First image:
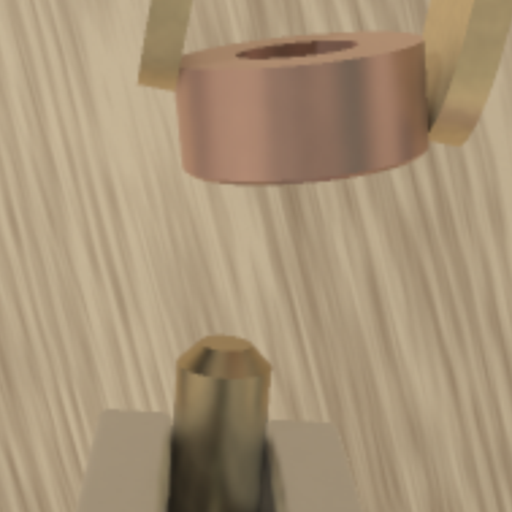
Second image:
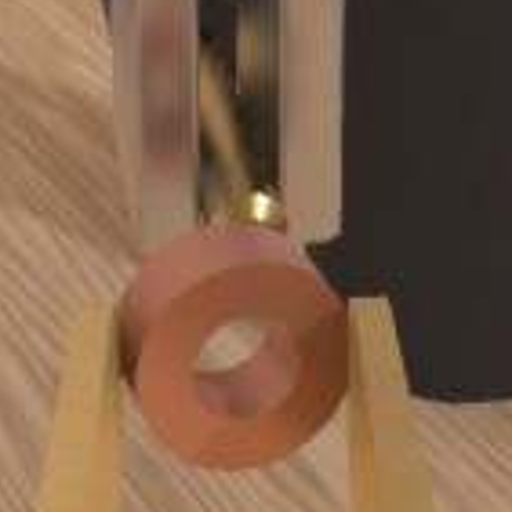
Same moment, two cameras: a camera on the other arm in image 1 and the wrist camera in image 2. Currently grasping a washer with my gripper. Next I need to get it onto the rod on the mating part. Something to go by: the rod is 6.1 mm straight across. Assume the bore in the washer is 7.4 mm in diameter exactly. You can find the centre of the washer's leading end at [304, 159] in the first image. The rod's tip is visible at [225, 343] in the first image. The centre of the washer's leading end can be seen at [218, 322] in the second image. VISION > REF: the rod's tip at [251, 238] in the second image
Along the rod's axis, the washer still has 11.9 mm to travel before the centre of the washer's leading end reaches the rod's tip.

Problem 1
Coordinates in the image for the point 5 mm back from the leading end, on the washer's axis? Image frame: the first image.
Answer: [298, 77]

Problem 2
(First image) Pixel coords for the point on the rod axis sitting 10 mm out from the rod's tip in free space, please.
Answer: [236, 187]

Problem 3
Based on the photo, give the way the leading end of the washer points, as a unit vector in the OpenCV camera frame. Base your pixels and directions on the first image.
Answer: [0.10, 0.95, 0.30]

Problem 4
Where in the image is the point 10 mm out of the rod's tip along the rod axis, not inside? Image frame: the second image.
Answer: [272, 299]

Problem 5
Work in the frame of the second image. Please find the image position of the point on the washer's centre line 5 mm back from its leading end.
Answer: [240, 356]

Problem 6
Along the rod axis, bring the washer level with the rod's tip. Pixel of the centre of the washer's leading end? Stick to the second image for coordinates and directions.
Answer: [197, 248]

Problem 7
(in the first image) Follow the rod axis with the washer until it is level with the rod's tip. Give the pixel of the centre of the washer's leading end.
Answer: [289, 344]

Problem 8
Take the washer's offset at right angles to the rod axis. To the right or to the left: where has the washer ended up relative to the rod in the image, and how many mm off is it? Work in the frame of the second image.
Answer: To the left, 4.0 mm

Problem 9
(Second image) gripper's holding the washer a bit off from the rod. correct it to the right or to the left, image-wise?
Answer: to the right

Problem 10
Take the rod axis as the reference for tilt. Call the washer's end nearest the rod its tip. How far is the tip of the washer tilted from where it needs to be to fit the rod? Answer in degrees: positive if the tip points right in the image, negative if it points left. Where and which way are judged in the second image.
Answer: -9°

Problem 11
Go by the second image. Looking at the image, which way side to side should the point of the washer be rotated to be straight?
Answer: Right
